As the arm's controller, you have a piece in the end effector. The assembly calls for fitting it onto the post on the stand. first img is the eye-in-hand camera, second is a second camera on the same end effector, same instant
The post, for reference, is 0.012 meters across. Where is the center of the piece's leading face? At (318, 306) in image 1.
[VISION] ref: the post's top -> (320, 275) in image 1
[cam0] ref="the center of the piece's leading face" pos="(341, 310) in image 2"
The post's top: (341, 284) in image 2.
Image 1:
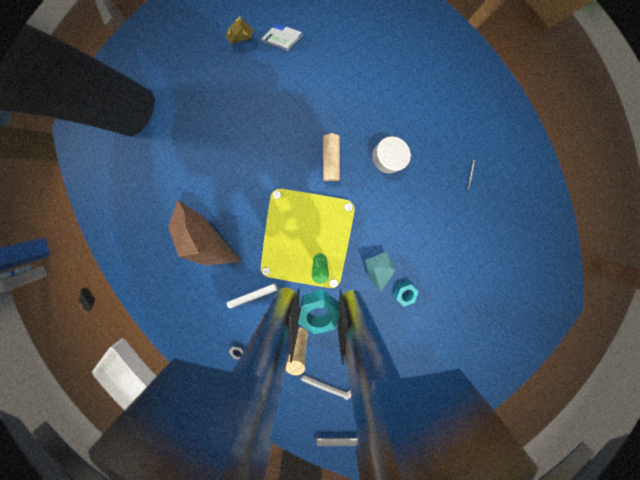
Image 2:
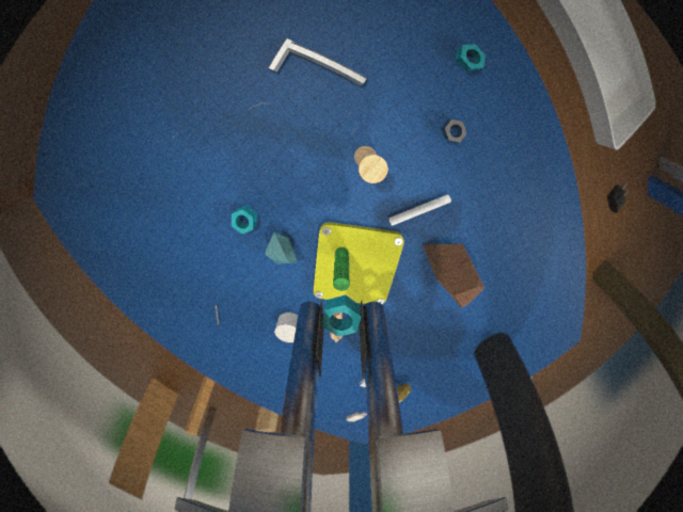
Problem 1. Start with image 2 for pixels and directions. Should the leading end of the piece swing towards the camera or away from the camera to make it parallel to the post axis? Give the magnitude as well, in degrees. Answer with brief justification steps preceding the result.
Leading end at (341, 310)
10 mm back along its center line: (341, 321)
If it were straight, that would be at (341, 323)
The difference has a component of 1.7 px towards the camera
At about 1.29 px/mm, that's 1.7 / 1.29 = 1.3 mm
Its rear end leans asin(1.3 / 10) = 7° that way, so its leading end points away from the camera
Answer: towards, 7°
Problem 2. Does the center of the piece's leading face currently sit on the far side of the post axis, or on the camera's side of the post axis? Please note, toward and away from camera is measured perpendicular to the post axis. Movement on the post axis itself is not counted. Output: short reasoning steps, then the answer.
Image 2: leading end at (341, 310), post at (341, 284)
Image 1: leading end at (318, 306), post at (320, 275)
Let g be the gap along the axis, d the offset away from image 2's camera, and s the offset to the right in image 2
s ≈ 0.6 mm
In image 2 it looks 14.5 mm out along the axis: 0.61 g + 0.79 d = 14.5
In image 1 it looks 16.6 mm out along the axis: 0.31 g - 0.95 d - 0.05 s = 16.6
Solving: g = 32.6 mm, d = -6.9 mm
Answer: camera's side
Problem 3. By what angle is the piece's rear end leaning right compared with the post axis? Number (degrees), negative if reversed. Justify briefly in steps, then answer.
Leading end at (341, 310)
10 mm back along its center line: (341, 321)
If it were straight, that would be at (341, 323)
The difference has a component of 0.8 px left
At about 1.89 px/mm, that's 0.8 / 1.89 = 0.4 mm
Its rear end leans asin(0.4 / 10) = 2° that way, so its leading end points right
Answer: -2
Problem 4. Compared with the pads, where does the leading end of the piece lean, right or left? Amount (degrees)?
right, 3°
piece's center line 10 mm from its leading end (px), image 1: (319, 317)
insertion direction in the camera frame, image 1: [0.00, -0.16, 0.99]
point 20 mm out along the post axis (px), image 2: (341, 304)
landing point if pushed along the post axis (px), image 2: (342, 276)
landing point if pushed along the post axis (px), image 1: (318, 285)
